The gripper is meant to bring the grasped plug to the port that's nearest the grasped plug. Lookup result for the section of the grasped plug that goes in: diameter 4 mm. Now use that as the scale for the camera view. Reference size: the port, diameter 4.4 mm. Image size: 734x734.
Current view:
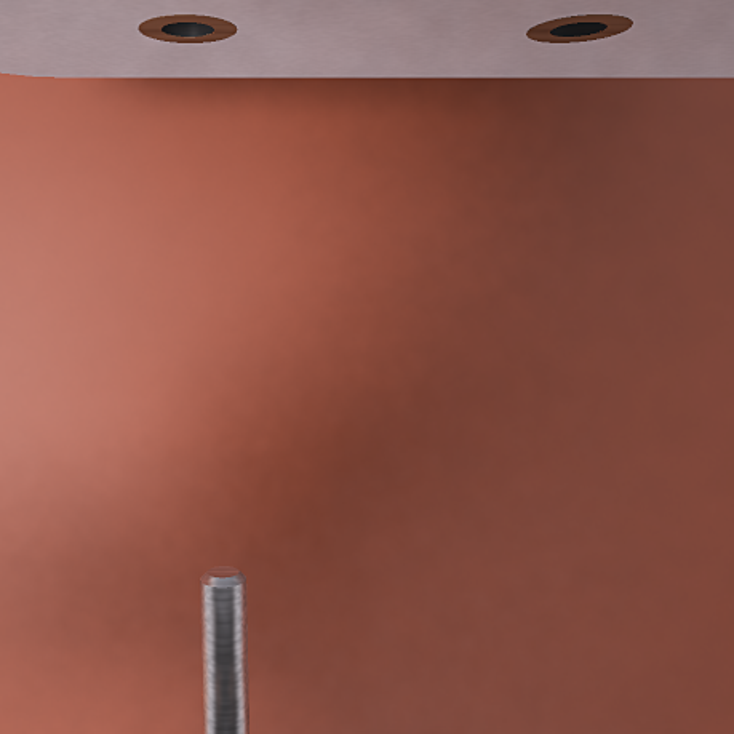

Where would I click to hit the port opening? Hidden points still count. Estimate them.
[187, 29]

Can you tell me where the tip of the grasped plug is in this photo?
[223, 571]

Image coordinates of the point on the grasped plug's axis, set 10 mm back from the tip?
[225, 686]

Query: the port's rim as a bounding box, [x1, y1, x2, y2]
[161, 21, 214, 36]

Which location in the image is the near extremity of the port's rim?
[187, 21]

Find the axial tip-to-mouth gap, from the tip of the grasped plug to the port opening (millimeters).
46.1 mm

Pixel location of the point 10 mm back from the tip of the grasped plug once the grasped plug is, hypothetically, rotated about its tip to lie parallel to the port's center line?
[223, 685]

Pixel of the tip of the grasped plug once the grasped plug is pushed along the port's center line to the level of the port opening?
[222, 29]

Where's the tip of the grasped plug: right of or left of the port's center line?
right

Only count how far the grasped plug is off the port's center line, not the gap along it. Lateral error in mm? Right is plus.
2.9 mm

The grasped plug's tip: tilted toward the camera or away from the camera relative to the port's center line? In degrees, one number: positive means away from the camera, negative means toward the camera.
+1

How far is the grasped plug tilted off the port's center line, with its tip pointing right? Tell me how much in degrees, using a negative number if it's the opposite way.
-1
